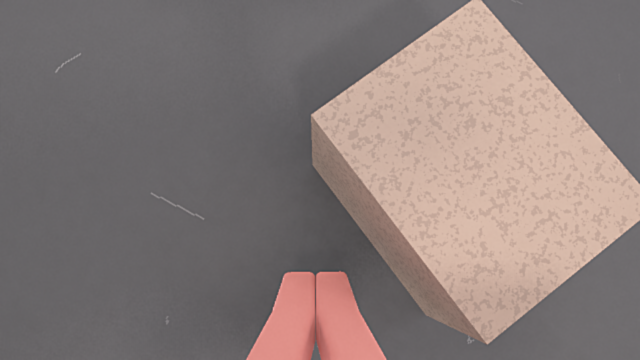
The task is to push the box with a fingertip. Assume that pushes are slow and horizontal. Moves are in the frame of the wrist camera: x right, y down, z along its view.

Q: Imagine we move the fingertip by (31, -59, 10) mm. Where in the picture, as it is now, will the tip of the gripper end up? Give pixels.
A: (408, 107)

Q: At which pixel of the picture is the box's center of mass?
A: (447, 180)

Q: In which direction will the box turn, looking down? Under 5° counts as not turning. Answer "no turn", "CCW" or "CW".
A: CW
